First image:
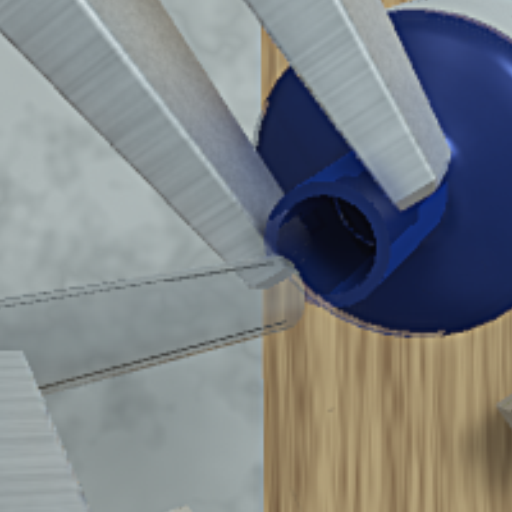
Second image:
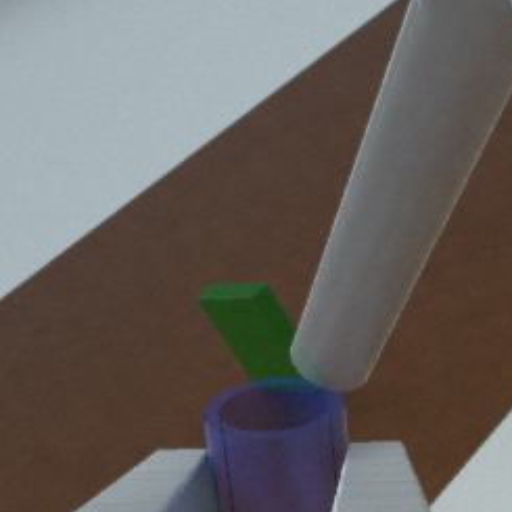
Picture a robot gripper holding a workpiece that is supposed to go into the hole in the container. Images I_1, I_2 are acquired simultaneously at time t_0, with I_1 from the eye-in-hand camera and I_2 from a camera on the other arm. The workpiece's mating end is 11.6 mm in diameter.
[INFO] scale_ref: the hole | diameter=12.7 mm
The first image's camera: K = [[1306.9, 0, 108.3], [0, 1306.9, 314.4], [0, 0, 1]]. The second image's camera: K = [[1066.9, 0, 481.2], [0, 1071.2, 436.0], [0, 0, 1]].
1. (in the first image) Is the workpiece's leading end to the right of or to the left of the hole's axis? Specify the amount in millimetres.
4 mm left
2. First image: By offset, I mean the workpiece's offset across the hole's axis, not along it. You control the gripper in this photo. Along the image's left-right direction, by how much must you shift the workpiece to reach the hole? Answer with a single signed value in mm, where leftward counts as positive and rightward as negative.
-4 mm
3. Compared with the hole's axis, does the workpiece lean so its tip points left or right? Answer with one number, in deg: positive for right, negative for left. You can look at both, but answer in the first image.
29
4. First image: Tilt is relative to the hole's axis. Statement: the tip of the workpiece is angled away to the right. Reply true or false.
true
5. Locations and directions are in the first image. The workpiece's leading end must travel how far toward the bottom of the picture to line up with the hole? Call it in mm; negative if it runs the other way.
-5
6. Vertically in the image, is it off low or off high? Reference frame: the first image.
Low
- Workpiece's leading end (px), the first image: (279, 292)
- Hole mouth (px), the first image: (325, 245)
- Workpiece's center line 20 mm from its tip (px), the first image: (148, 320)
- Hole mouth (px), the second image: (274, 406)
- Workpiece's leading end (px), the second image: (330, 361)
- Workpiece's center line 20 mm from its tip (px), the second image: (387, 224)
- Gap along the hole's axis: 5 mm
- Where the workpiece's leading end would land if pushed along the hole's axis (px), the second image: (333, 398)
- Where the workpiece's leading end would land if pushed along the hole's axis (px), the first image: (291, 282)
